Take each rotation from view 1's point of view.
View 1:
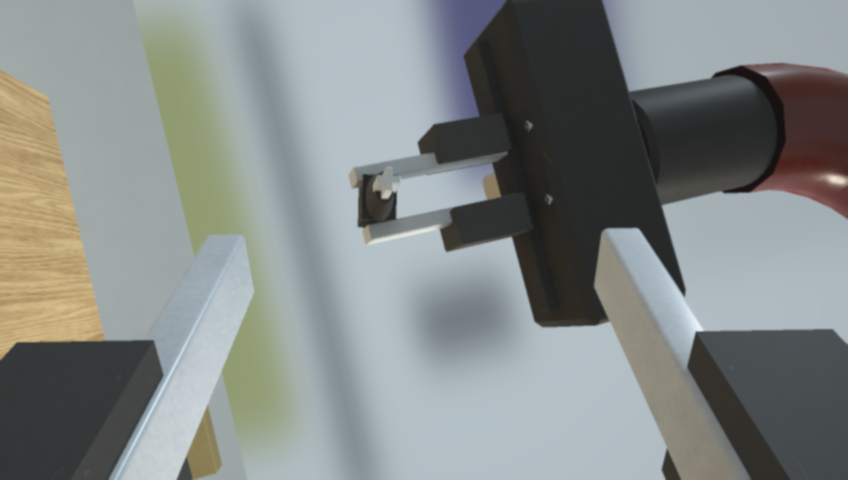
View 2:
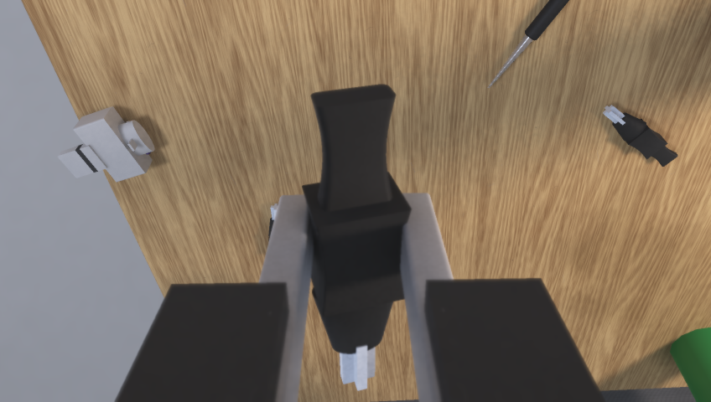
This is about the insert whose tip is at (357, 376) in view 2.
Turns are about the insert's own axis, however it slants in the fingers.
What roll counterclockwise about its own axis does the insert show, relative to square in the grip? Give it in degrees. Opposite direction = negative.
-15
